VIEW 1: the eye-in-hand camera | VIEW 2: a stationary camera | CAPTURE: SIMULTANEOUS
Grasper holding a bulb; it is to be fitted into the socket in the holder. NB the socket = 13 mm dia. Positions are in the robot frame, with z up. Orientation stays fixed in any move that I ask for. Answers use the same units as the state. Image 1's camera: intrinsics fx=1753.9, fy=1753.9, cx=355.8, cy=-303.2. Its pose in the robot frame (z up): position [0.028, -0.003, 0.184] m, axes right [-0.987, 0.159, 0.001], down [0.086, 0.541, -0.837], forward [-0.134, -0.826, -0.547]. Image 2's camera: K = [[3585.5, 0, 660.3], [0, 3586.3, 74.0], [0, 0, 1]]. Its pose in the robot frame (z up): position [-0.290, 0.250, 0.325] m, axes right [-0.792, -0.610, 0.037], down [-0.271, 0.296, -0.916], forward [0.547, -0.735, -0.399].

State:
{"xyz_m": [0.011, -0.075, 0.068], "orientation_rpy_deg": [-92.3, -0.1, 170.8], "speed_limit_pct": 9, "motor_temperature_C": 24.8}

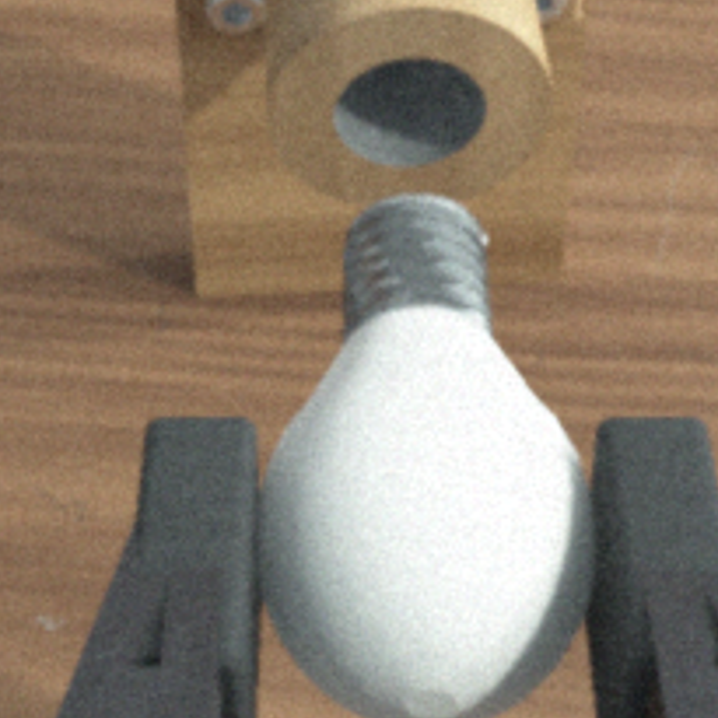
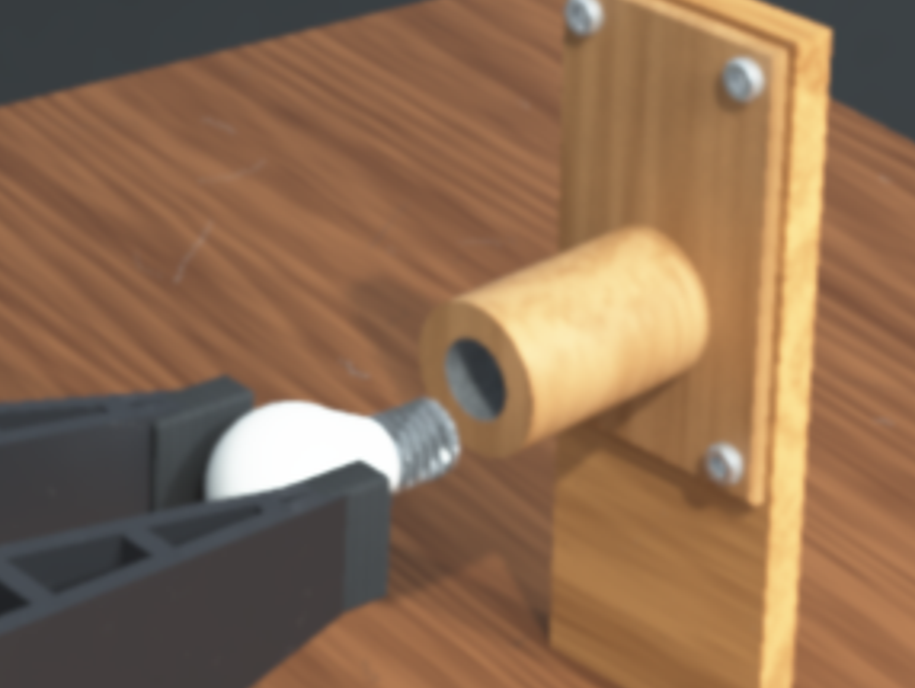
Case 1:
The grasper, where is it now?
[0.011, -0.075, 0.068]

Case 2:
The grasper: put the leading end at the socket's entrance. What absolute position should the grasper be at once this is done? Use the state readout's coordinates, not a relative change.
[0.010, -0.083, 0.075]

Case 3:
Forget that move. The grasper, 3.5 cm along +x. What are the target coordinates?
[0.046, -0.075, 0.068]
